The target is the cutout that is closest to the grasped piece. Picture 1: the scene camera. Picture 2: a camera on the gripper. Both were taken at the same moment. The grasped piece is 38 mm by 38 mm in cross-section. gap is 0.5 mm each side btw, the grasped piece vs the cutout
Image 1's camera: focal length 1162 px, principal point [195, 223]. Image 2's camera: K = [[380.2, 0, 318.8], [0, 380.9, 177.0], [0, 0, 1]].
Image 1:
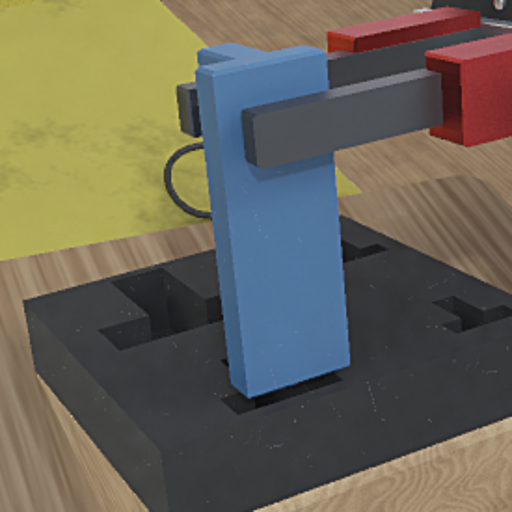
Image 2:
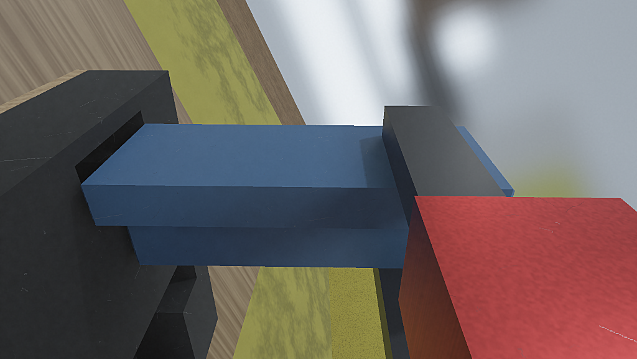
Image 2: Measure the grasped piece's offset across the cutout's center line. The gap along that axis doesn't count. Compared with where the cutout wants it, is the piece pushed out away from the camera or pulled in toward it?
Pulled in

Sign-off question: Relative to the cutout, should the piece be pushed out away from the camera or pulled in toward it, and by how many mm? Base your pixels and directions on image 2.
Out away from the camera, 3 mm

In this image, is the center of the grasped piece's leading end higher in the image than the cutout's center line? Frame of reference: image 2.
no

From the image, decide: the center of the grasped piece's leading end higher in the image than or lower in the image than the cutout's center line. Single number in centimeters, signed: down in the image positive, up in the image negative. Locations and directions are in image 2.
0.4

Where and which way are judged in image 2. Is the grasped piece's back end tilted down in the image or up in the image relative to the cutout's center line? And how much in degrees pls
0 degrees
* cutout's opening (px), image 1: [263, 375]
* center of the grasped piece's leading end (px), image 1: [272, 363]
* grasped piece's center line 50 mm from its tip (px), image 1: [258, 224]
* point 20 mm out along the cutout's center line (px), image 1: [257, 320]
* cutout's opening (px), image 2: [129, 190]
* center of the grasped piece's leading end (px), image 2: [130, 204]
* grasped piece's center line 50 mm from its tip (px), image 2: [290, 206]
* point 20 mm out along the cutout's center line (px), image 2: [191, 190]
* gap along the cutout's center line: 0.2 cm
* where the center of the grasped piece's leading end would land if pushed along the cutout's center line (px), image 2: [124, 204]
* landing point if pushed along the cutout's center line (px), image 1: [273, 368]
